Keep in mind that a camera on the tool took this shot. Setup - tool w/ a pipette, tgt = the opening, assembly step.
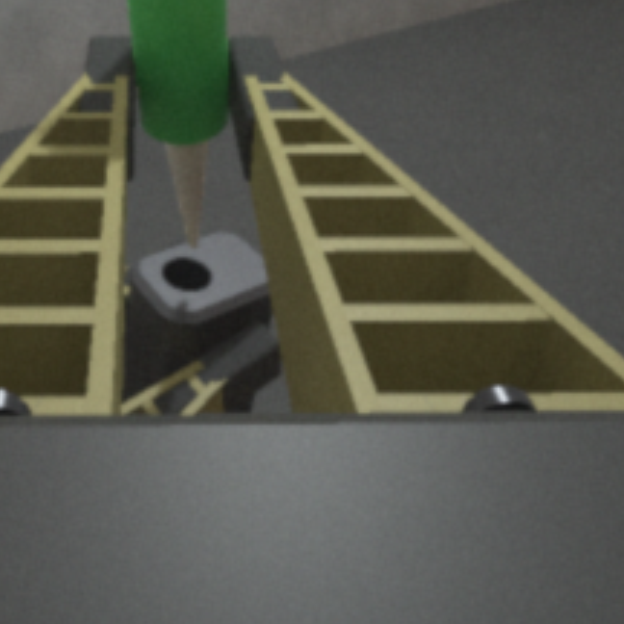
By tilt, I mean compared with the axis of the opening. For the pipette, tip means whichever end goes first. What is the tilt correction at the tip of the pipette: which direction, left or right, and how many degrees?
Left, 9°
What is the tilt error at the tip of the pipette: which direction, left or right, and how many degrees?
Right, 9°
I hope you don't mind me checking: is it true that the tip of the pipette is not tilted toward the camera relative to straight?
Yes
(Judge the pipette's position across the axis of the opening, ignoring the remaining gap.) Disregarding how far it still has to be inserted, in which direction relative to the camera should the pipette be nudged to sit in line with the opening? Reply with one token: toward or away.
away
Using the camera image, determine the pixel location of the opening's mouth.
(186, 274)
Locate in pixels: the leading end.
(193, 245)
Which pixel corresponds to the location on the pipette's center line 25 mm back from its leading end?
(187, 156)
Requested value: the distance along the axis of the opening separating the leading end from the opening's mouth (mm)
10.7
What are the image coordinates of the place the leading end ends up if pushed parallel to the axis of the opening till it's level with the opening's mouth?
(187, 284)
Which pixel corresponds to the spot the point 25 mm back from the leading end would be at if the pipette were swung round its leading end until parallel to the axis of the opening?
(209, 144)
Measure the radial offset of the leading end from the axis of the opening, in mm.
3.5
